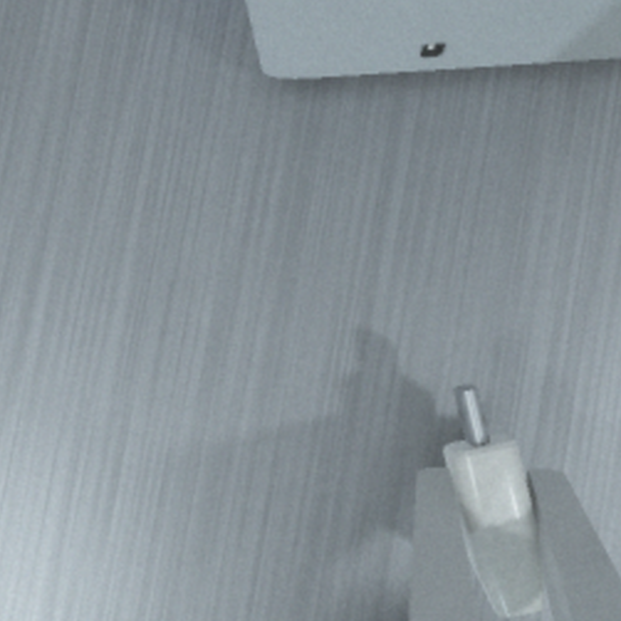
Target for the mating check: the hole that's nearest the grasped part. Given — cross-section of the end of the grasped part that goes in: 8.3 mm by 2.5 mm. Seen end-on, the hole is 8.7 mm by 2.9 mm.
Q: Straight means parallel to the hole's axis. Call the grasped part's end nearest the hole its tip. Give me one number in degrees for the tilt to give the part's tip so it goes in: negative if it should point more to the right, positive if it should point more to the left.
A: -9°
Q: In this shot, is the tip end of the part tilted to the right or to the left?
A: It's tilted to the left.
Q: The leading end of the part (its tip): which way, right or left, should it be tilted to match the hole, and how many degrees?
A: Right, 9°
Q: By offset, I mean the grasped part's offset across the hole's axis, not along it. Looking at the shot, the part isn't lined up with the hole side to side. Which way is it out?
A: Right
